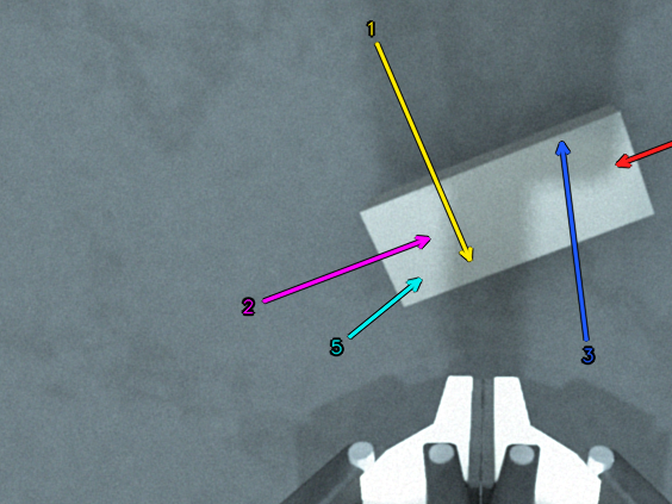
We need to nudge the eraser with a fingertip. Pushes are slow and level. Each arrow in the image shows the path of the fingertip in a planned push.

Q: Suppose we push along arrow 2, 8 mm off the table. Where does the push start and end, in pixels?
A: From (264, 301) to (427, 238)

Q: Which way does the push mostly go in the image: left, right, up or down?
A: right

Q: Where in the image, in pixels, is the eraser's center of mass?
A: (506, 205)

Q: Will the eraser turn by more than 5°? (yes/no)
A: no
